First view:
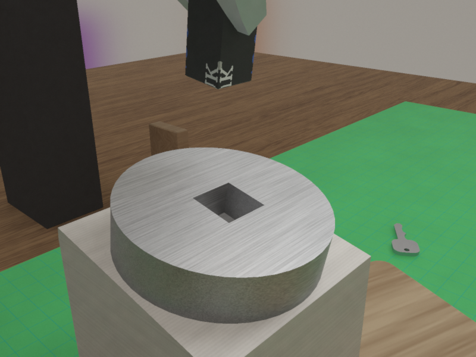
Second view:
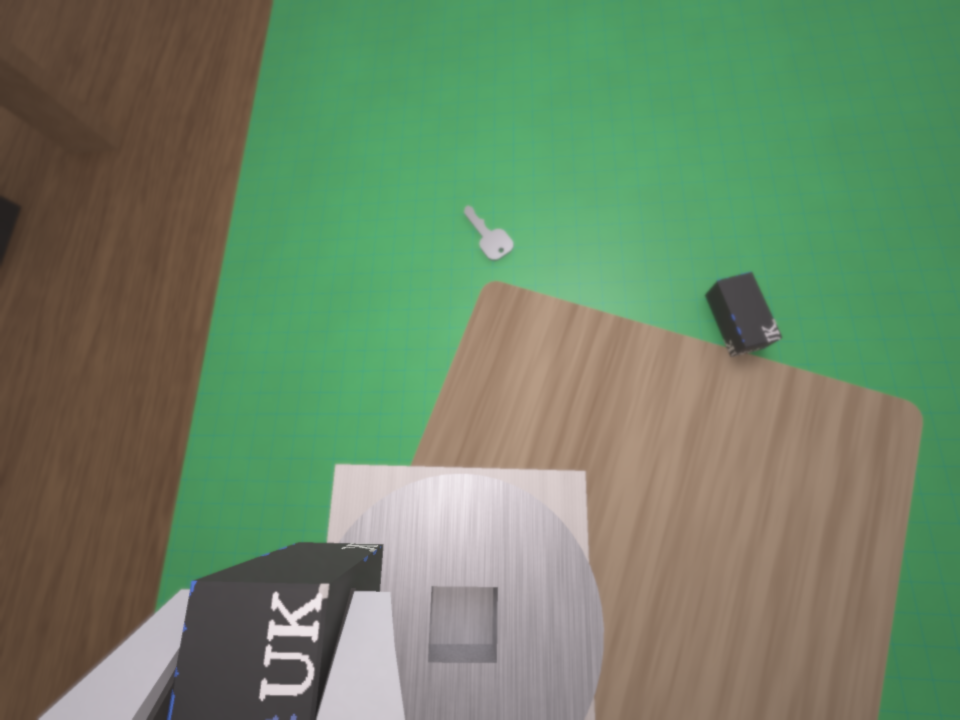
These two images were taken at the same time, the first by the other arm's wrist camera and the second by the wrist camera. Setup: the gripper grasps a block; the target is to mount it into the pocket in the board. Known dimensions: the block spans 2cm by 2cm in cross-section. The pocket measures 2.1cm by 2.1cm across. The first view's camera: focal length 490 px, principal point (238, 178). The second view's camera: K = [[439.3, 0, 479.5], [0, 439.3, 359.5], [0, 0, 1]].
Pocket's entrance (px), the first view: (228, 201)
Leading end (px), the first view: (218, 78)
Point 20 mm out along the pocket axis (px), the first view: (235, 159)
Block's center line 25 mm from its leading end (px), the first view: (222, 18)
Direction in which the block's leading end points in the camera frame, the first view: [-0.09, 0.87, 0.49]
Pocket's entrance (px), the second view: (463, 623)
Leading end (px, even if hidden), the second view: (337, 589)
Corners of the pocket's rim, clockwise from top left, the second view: (431, 586), (497, 587), (497, 662), (427, 662)
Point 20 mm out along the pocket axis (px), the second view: (465, 647)
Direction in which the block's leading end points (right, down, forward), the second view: [-0.01, 0.26, 0.97]
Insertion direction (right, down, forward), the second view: [-0.06, 0.27, 0.96]
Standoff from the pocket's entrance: 39.3 mm
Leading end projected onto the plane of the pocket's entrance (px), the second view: (368, 559)
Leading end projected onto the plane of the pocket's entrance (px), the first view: (208, 158)
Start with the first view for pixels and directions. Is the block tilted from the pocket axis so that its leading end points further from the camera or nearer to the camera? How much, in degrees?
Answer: Nearer, 1.5 degrees
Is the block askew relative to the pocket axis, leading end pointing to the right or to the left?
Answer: Right
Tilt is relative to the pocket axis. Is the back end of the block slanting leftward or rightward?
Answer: It slants leftward.
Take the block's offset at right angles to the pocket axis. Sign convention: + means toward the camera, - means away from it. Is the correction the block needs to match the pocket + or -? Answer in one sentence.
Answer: The correction is +.
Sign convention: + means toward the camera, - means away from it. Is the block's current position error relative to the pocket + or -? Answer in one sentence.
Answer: The error is -.
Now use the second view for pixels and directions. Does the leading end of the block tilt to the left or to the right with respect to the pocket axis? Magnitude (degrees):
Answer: Right, 2.7 degrees
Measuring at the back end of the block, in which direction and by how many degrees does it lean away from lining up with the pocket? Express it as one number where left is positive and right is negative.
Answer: +2.7°
